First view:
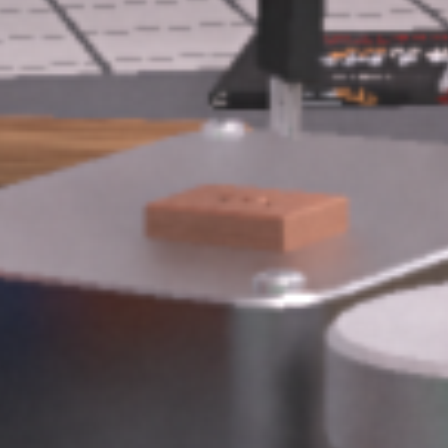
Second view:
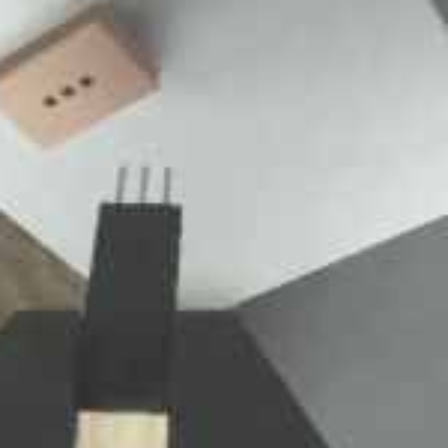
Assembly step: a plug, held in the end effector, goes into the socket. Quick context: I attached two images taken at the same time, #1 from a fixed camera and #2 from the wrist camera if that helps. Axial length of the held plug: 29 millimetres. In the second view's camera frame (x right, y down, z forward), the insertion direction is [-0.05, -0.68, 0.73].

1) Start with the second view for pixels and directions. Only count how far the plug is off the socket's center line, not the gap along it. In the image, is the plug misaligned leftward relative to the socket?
No

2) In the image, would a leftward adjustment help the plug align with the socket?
Yes

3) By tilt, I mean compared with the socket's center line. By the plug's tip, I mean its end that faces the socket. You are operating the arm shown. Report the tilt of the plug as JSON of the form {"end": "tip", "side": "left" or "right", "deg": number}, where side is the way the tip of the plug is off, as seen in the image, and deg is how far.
{"end": "tip", "side": "right", "deg": 4}

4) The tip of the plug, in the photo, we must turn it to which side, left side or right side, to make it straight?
left

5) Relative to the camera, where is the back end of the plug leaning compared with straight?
Away from the camera

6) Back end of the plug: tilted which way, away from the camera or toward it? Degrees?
Away from the camera, 3°

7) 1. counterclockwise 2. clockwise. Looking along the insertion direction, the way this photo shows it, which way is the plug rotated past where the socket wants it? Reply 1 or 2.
2

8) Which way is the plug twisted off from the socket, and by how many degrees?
Clockwise, 33°

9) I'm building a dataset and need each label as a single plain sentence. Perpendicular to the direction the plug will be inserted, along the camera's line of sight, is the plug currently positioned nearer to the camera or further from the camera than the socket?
It is positioned further from the camera.

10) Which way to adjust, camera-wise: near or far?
Near.

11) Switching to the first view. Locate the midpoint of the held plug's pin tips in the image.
(283, 134)

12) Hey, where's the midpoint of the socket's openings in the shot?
(245, 199)

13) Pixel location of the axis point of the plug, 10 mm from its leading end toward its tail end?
(289, 39)

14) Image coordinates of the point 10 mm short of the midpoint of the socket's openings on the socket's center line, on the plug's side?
(243, 101)

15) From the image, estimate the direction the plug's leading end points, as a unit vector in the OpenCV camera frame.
[0.02, 0.94, 0.34]

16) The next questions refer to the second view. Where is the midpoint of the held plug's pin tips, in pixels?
(146, 168)

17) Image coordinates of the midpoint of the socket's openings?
(68, 92)

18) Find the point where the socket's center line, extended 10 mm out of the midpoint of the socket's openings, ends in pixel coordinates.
(61, 157)

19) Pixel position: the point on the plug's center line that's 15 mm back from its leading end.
(134, 280)

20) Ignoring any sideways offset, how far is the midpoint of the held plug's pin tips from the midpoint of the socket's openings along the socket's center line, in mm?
4 mm

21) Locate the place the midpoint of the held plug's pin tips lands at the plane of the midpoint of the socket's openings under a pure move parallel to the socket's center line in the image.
(146, 140)

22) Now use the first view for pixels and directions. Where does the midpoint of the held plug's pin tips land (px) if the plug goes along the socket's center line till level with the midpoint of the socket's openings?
(284, 177)
